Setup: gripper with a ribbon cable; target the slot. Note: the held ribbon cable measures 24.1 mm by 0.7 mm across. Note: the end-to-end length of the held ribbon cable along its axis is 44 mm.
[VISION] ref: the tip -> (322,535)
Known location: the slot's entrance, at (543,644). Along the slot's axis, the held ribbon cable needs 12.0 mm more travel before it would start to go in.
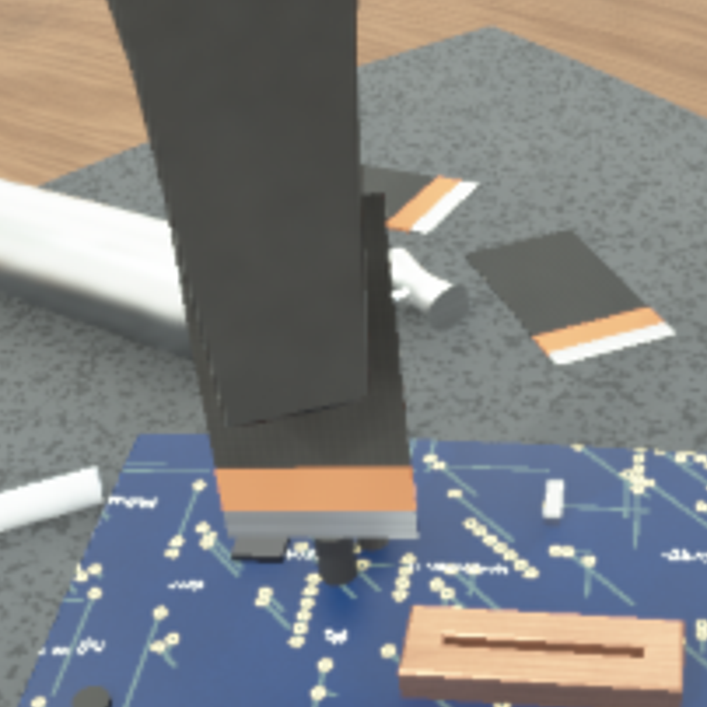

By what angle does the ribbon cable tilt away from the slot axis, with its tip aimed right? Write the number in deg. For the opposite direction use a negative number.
0
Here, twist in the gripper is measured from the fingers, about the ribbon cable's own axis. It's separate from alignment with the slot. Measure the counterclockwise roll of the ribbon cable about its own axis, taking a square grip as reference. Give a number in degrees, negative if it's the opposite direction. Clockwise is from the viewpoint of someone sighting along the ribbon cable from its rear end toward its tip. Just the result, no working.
-22
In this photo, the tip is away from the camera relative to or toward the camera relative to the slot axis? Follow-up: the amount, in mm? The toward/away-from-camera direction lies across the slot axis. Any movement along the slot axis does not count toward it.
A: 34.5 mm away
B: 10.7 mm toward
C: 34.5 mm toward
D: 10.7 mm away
D
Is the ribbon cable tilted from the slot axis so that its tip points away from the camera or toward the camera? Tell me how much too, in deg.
toward, 9 degrees
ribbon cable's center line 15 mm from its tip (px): (306,430)
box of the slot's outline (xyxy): [442, 633, 644, 656]
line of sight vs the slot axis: 42 degrees
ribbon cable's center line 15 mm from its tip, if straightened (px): (306,441)
